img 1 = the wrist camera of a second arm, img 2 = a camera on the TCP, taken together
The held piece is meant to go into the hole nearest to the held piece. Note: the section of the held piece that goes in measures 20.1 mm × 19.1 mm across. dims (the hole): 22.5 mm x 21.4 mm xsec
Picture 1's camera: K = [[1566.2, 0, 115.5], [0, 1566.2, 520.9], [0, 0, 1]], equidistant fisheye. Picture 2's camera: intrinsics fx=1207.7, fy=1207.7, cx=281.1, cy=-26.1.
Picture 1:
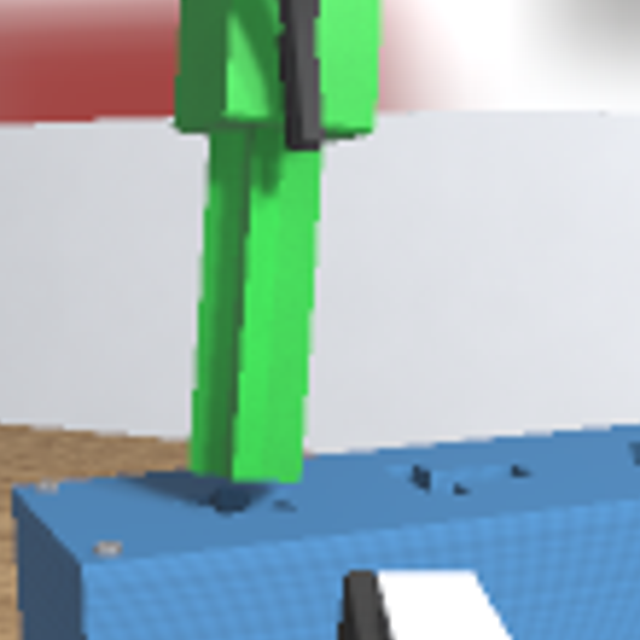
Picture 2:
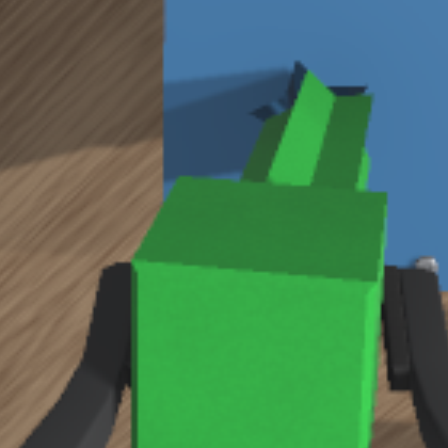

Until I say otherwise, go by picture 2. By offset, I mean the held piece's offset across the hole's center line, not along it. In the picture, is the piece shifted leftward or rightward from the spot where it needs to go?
It's shifted rightward.
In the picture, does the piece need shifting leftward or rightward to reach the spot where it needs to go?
It needs shifting leftward.
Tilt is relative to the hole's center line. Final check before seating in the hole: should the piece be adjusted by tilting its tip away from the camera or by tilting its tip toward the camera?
It should be adjusted by tilting its tip 7.7° toward the camera.
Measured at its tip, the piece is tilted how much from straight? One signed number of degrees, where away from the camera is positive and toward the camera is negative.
+7.7°
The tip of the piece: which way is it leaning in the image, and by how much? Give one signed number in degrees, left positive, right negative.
-5.0°
